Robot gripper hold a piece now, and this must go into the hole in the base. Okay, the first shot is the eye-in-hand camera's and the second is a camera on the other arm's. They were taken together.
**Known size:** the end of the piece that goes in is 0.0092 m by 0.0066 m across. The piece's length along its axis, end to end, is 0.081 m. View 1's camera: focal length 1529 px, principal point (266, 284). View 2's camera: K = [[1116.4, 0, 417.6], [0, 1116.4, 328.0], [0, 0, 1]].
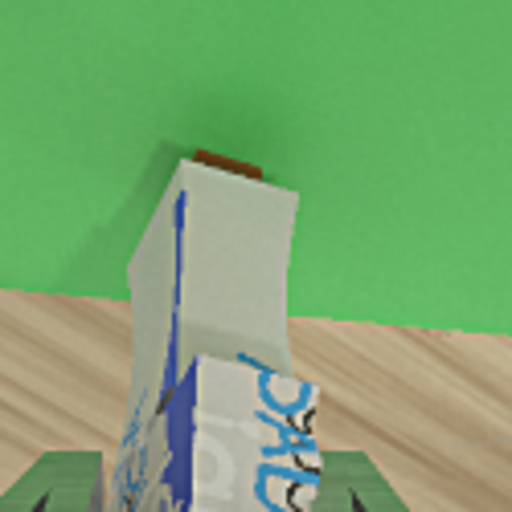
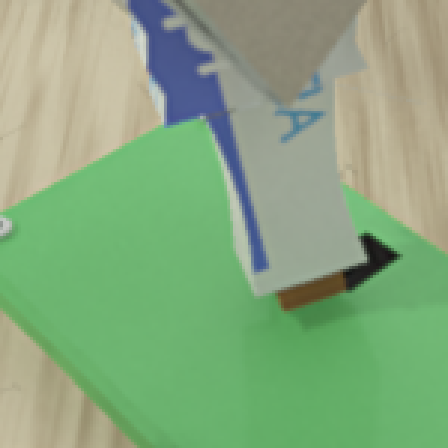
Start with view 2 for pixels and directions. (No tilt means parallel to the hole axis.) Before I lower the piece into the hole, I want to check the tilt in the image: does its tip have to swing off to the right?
No
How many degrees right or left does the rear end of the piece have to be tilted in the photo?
4° right.
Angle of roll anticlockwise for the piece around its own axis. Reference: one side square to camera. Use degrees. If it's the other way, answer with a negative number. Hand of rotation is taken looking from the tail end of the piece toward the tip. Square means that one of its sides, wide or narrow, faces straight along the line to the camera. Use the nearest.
8
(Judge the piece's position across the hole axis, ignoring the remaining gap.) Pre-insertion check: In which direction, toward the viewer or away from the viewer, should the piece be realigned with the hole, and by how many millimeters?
Away from the viewer, 4.9 mm
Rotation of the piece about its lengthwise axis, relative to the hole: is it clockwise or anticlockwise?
clockwise
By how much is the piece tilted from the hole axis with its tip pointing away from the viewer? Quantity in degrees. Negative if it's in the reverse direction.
-6
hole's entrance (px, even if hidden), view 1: (212, 246)
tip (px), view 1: (212, 188)
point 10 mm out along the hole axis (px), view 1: (196, 318)
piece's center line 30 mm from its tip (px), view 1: (203, 432)
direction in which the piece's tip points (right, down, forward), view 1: [0.00, -0.73, 0.68]
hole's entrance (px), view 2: (358, 261)
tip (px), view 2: (308, 288)
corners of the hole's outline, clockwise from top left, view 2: (313, 266), (367, 230), (403, 256), (349, 293)
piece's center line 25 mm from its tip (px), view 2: (271, 133)
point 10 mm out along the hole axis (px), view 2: (352, 207)
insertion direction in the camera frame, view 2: [0.04, 0.67, 0.74]
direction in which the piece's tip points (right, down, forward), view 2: [0.12, 0.74, 0.67]
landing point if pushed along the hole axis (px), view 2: (308, 292)
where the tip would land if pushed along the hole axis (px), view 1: (213, 183)
